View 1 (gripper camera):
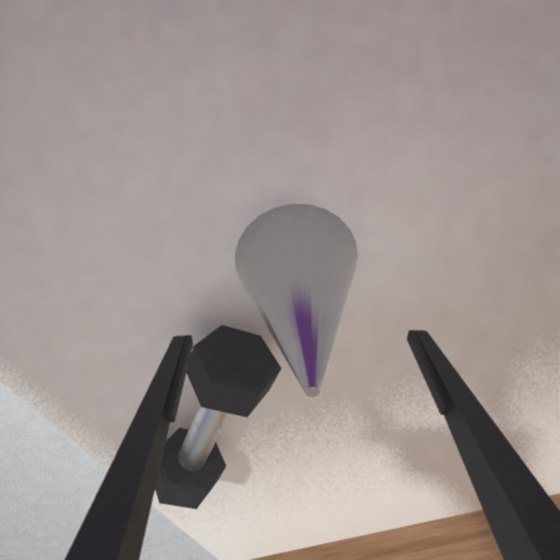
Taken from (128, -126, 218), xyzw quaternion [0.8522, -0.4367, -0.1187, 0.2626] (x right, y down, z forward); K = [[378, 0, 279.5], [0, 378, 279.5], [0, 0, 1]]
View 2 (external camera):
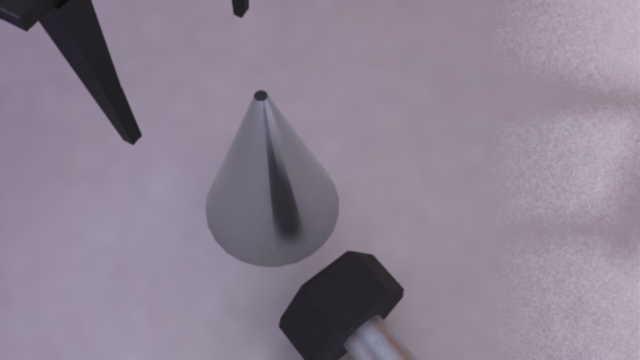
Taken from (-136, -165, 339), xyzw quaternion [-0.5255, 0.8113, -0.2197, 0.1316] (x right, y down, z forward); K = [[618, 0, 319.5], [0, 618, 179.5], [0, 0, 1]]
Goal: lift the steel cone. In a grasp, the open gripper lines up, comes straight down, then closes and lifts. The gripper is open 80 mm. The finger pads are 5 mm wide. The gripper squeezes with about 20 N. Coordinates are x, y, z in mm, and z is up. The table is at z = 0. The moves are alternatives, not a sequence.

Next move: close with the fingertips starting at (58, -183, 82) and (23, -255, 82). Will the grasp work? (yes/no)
no

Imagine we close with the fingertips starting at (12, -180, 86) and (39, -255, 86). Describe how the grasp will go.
It slips out of the fingers as they lift.

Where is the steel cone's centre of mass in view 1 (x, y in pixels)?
(299, 286)
